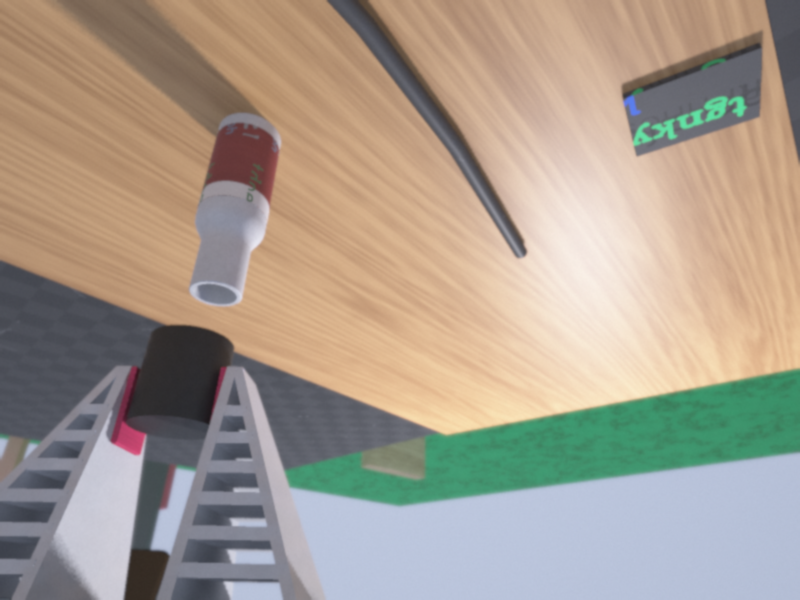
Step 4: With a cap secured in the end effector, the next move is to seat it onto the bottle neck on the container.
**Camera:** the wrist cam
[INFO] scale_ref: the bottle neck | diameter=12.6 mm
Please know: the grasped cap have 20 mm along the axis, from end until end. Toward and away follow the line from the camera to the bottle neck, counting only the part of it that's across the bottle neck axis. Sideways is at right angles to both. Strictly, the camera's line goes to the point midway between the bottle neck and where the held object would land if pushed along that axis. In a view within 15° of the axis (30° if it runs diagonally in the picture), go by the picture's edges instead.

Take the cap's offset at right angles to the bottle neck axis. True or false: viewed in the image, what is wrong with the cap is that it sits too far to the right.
False
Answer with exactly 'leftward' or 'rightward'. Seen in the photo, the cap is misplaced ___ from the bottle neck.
leftward
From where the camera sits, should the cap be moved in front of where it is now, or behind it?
behind
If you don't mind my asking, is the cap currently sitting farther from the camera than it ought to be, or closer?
closer
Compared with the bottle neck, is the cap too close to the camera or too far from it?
Too close
